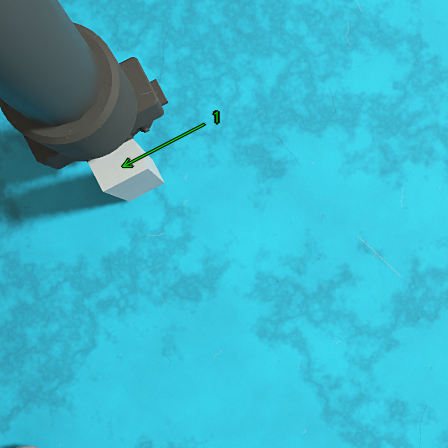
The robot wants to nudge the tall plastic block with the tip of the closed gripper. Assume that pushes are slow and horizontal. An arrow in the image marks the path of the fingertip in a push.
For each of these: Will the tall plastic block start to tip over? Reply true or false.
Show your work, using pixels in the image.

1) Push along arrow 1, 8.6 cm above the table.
Center of mass: (130, 173)
Path: (204, 124) to (123, 166)
The push is 8.6 cm up, and the edge of the base is 1.5 cm past the center of mass.
Tipping takes table friction over about 0.2, and most tables have more.
Answer: true
